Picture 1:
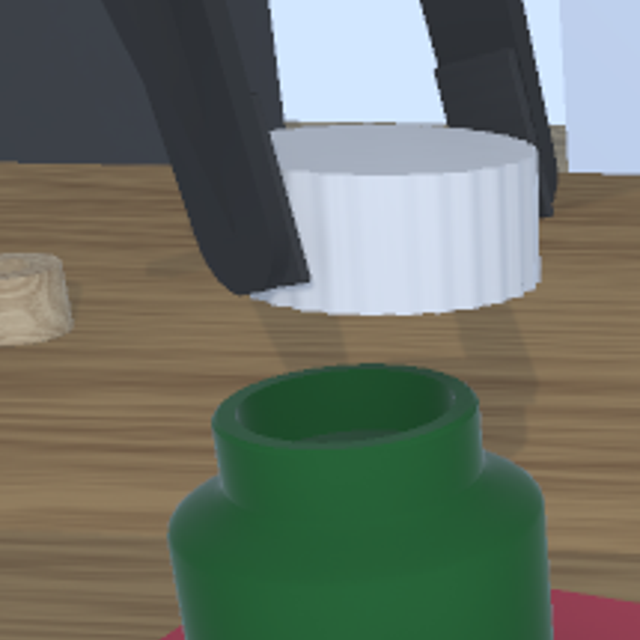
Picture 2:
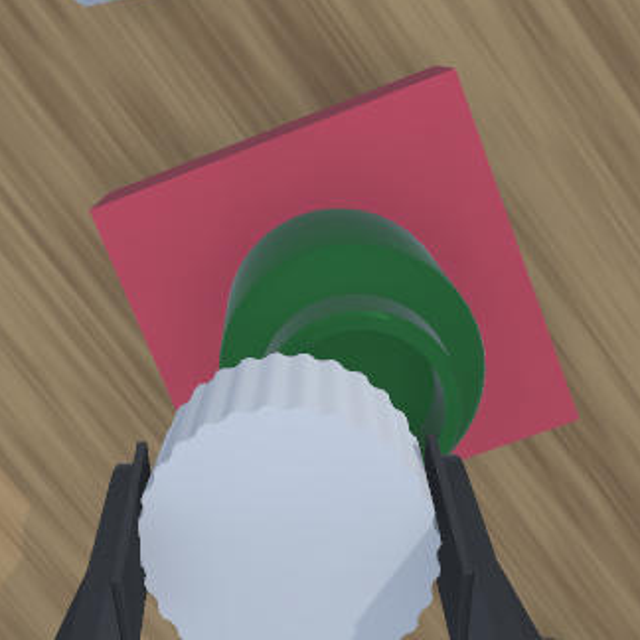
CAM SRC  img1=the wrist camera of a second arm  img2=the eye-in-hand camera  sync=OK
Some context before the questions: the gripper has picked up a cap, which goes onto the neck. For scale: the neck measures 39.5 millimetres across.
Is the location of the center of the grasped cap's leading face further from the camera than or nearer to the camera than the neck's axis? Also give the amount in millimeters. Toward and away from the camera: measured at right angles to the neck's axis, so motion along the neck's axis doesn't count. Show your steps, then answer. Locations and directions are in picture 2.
Picture 2: leading end at (290, 477), neck at (360, 410)
Picture 1: leading end at (389, 278), neck at (346, 404)
Let g be the gap along the axis, d the offset away from picture 2's camera, and s the offset to the right in picture 2
s ≈ -14.5 mm
In picture 2 it looks 8.2 mm out along the axis: 0.46 g + 0.89 d + 0.09 s = 8.2
In picture 1 it looks 18.4 mm out along the axis: 0.94 g + 0.24 d - 0.22 s = 18.4
Solving: g = 15.5 mm, d = 2.7 mm
Final answer: Further, 2.7 mm

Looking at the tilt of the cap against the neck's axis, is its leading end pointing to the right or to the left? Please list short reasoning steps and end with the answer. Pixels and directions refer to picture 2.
Leading end at (290, 477)
10 mm back along its center line: (288, 511)
If it were straight, that would be at (292, 511)
The difference has a component of 3.9 px to the left
At about 6.17 px/mm, that's 3.9 / 6.17 = 0.6 mm
Its rear end leans asin(0.6 / 10) = 3° that way, so its leading end points to the right
Final answer: Right

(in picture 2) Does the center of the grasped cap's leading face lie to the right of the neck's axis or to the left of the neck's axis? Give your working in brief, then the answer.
Leading end at (290, 477), neck at (360, 410)
Gap along the axis ≈ 15.3 mm
Pushed straight on, it lands at (288, 433)
Its miss has a component of 74.9 px to the left
Scale that way ≈ 5.18 px/mm
Offset = 74.9 / 5.18 = 14.5 mm
Final answer: Left
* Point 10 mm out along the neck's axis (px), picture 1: (338, 339)
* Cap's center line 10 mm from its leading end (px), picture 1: (385, 212)
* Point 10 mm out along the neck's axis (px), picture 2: (367, 436)
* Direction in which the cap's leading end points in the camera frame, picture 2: [0.09, -0.16, 0.98]
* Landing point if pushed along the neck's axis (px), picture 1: (399, 374)
